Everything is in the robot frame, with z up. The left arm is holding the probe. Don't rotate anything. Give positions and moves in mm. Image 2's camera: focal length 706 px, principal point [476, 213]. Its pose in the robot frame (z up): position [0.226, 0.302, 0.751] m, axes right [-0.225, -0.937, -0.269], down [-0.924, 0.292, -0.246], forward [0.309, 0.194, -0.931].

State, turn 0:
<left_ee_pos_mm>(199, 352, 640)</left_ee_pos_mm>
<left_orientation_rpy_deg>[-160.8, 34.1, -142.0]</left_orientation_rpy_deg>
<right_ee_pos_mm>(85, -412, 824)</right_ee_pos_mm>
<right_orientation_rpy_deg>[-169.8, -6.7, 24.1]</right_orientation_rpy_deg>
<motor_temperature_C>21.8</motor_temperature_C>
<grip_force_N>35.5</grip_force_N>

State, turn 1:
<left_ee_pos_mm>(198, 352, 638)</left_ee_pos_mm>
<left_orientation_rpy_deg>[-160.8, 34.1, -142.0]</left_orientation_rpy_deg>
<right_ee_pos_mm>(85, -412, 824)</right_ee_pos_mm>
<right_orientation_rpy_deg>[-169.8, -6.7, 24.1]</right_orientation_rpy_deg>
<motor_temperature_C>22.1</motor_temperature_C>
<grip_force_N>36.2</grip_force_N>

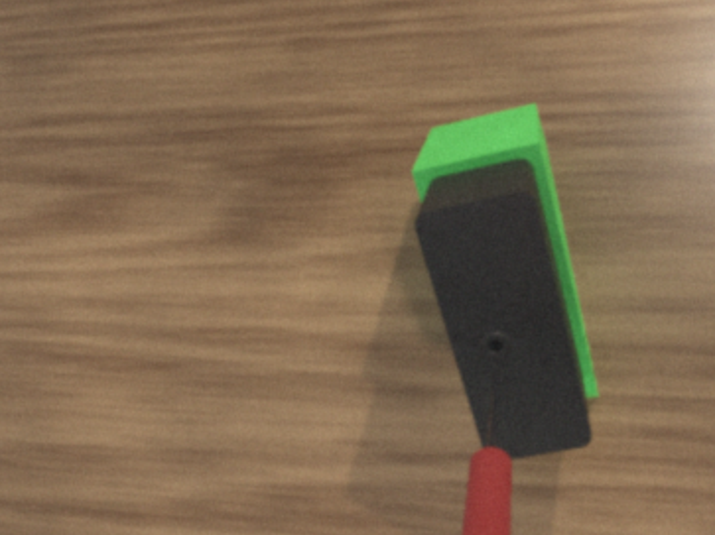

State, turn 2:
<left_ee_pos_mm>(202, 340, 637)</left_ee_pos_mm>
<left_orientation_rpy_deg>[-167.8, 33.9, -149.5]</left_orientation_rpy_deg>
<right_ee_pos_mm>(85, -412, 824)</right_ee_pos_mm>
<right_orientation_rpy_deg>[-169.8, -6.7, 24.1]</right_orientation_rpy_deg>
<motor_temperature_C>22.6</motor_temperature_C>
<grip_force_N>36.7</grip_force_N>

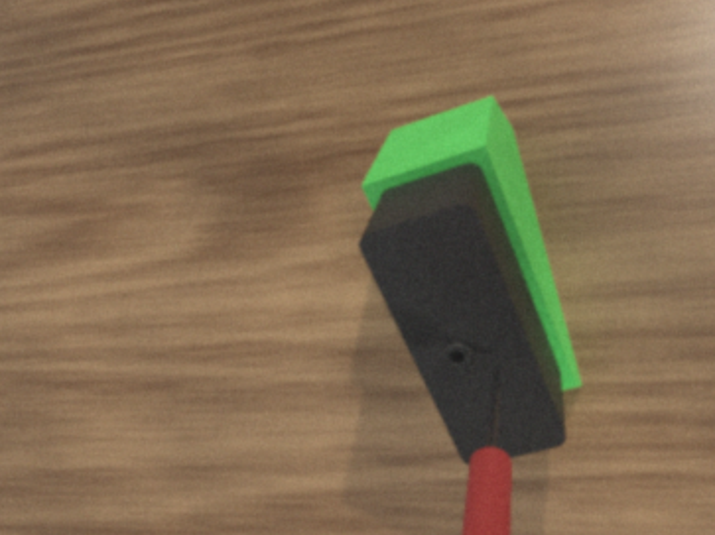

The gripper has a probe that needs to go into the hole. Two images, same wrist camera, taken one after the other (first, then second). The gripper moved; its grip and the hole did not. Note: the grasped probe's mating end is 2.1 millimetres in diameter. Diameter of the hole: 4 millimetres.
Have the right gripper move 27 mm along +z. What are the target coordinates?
(85, -412, 851)

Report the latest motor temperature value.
22.6 C

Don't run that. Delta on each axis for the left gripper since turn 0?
(3, -12, -3)
